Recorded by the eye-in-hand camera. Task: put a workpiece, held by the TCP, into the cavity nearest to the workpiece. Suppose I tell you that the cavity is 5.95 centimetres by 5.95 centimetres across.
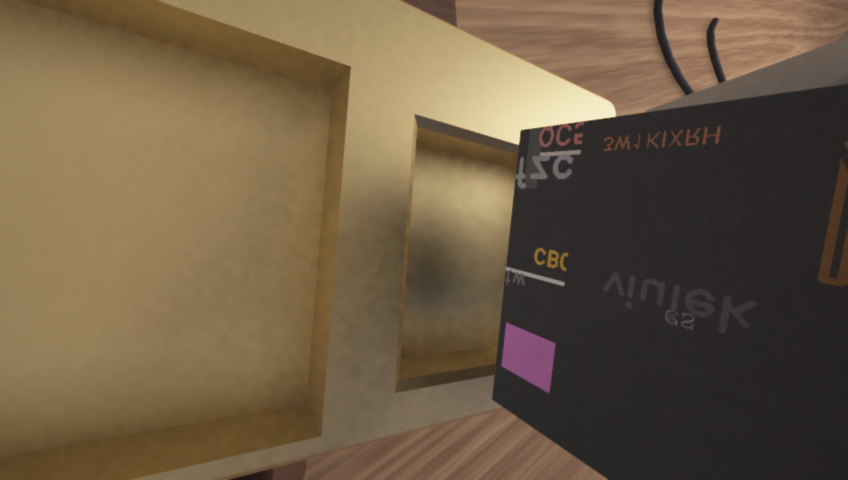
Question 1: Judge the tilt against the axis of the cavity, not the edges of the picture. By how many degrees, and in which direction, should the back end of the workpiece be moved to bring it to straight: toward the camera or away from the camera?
7°, toward the camera
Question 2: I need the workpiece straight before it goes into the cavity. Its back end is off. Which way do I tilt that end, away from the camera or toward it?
Toward the camera.
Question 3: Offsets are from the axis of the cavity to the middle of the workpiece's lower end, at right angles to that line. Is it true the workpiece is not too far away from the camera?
No
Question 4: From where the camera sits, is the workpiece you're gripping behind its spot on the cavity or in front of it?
Behind
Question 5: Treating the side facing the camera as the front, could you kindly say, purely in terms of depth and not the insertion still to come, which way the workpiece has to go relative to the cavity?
Toward the front
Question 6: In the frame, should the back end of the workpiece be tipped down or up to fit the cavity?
up
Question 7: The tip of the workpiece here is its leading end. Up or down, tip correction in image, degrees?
Down 6°
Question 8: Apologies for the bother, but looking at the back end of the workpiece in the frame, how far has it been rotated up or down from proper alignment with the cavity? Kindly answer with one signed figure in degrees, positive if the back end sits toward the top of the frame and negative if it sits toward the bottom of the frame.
-6°
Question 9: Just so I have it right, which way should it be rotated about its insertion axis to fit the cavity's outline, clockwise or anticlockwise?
Clockwise
